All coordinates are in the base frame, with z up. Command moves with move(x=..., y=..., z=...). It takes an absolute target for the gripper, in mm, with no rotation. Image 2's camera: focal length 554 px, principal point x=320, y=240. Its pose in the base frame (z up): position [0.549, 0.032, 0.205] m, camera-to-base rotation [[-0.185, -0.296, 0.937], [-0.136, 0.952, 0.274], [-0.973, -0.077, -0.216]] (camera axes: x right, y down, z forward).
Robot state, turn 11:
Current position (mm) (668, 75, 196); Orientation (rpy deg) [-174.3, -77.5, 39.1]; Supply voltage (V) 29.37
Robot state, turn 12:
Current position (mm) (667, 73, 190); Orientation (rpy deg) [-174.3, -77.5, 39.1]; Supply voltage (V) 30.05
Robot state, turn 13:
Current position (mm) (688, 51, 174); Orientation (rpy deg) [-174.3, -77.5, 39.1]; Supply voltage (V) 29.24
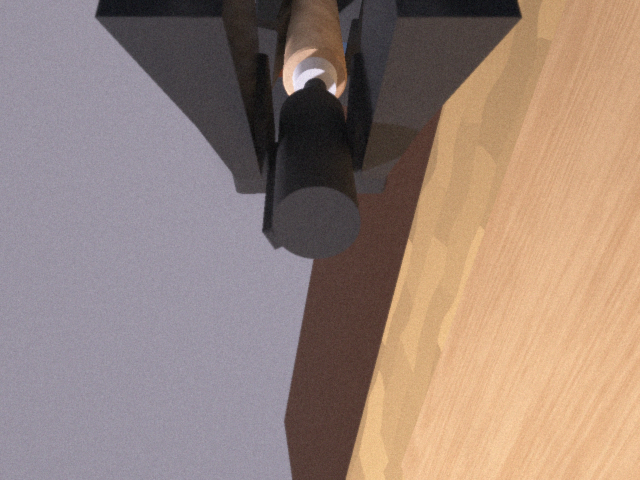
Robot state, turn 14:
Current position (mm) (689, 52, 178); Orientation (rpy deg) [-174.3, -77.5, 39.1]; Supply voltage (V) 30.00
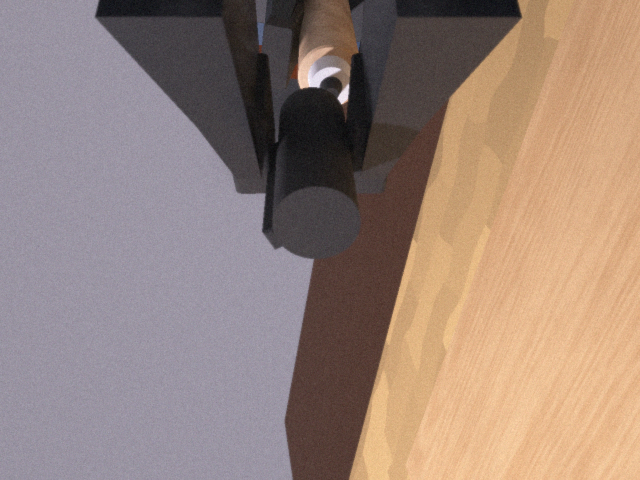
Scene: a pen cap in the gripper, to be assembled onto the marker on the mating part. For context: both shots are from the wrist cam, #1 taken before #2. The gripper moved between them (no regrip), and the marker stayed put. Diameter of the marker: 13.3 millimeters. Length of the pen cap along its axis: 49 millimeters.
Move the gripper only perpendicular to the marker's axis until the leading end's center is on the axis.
move(x=688, y=50, z=173)
